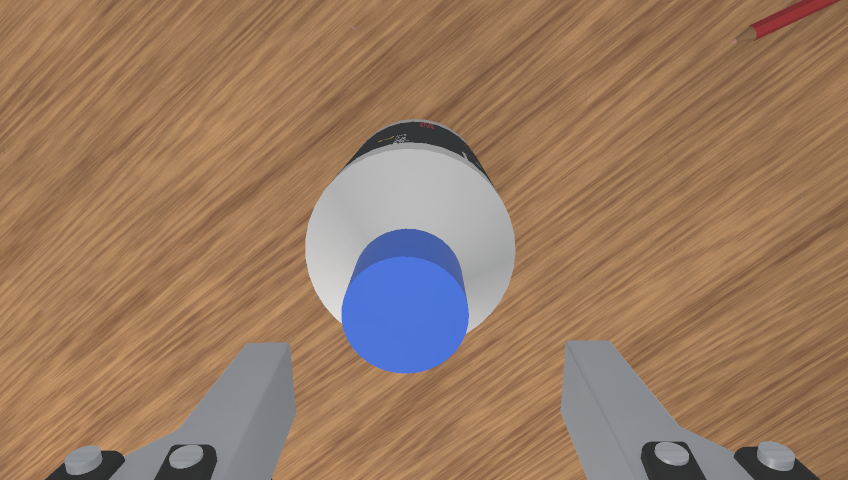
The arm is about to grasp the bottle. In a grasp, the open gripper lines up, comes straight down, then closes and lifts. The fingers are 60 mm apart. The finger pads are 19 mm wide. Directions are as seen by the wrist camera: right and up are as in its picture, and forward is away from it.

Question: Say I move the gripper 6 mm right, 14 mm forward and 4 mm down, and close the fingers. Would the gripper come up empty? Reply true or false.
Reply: true

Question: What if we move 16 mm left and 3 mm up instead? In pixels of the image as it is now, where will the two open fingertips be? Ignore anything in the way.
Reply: [221, 365] and [490, 363]
